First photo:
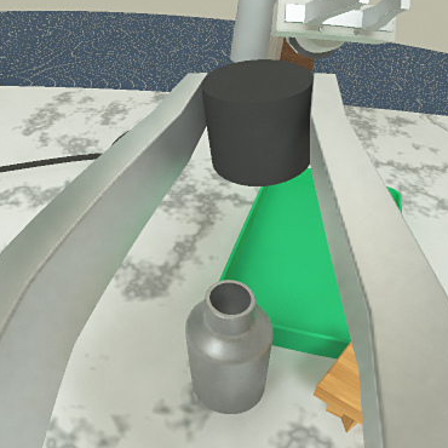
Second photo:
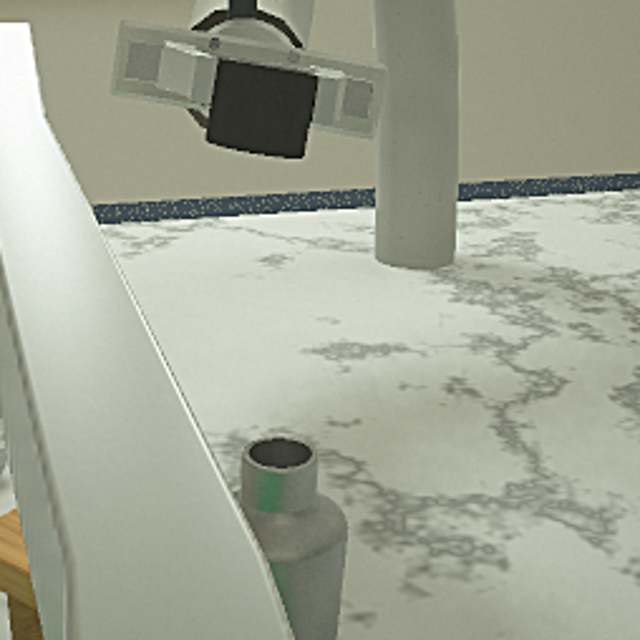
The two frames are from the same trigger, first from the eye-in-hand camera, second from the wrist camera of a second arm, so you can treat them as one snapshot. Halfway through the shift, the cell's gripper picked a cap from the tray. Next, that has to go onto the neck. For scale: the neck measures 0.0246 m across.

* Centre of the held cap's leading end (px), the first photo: (262,156)
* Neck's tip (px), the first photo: (230,298)
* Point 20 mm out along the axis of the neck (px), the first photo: (231,270)
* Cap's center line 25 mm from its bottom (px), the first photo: (257,79)
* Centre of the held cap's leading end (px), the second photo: (254,148)
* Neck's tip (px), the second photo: (280,453)
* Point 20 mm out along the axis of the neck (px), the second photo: (282,395)
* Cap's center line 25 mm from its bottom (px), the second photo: (267,67)
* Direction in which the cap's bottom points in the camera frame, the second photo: [-0.15, 0.97, 0.19]
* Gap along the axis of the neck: 92.7 mm
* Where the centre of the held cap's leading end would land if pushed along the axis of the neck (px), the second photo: (251,426)
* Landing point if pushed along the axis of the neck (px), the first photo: (243,332)
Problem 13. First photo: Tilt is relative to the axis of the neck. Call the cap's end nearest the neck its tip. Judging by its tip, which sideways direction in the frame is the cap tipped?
Right
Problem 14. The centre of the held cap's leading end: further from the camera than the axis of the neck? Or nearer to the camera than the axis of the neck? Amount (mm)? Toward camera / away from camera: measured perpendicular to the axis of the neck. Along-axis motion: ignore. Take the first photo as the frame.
Nearer, 19.5 mm
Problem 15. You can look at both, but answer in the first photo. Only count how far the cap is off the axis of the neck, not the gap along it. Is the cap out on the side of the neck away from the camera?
No
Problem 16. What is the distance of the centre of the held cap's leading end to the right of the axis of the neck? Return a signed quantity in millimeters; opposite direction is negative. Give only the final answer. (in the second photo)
-9.7
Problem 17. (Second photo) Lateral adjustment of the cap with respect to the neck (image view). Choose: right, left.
Right
